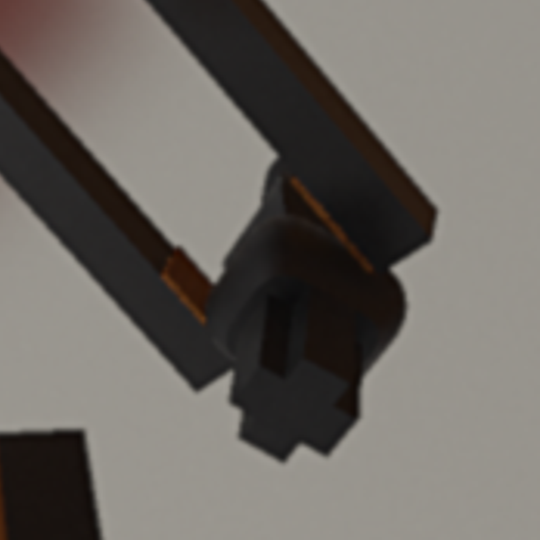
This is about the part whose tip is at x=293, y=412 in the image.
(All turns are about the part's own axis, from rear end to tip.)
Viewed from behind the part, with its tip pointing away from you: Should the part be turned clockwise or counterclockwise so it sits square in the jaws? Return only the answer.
Counterclockwise
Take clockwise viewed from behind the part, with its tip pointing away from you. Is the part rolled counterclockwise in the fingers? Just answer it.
No
